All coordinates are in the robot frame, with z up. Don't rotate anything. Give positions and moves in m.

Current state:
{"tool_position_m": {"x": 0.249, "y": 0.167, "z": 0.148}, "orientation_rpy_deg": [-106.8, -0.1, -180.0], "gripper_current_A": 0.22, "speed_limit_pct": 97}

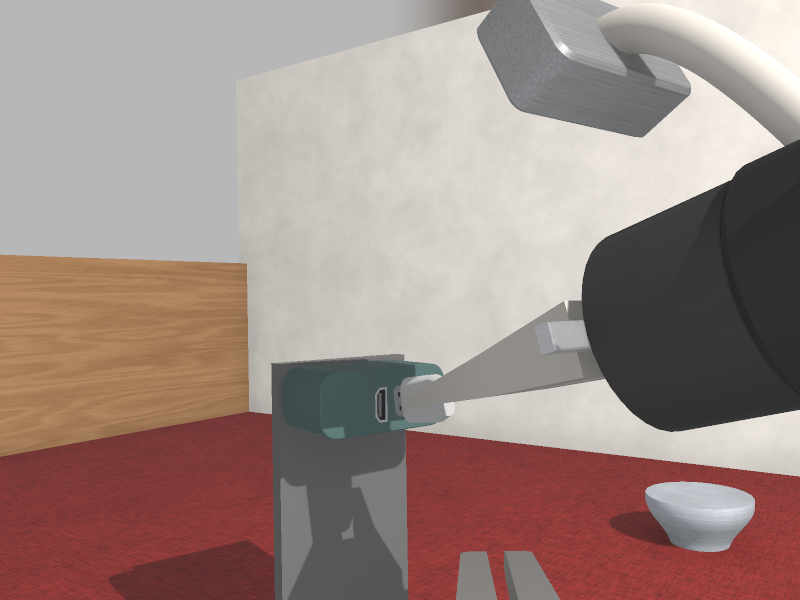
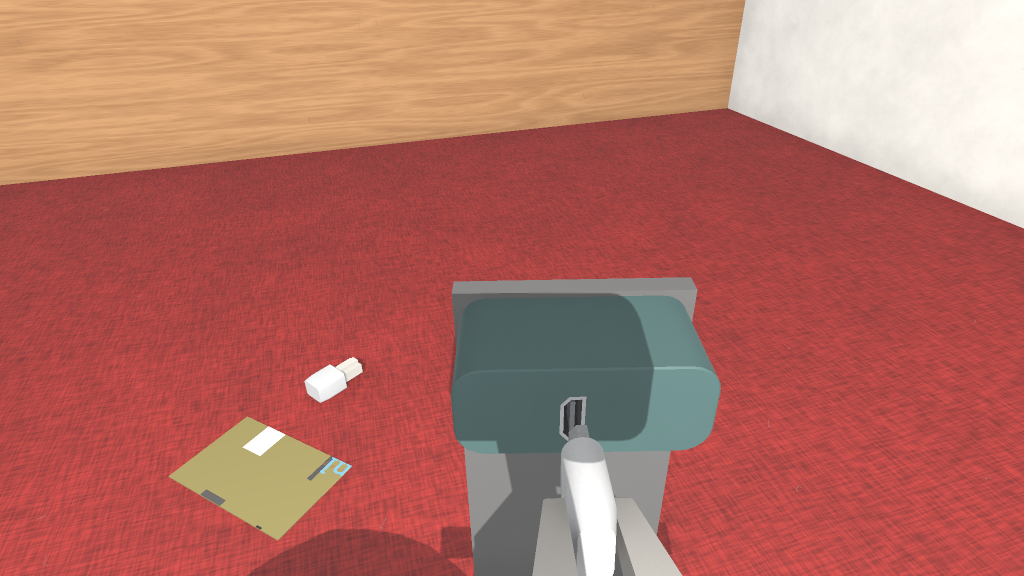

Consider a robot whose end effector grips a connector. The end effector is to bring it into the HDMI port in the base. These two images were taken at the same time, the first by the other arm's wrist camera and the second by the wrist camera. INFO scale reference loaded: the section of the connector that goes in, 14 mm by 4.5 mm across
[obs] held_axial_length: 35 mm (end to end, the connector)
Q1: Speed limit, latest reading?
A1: 97%
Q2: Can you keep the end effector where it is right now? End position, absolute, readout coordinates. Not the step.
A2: {"x": 0.249, "y": 0.167, "z": 0.148}
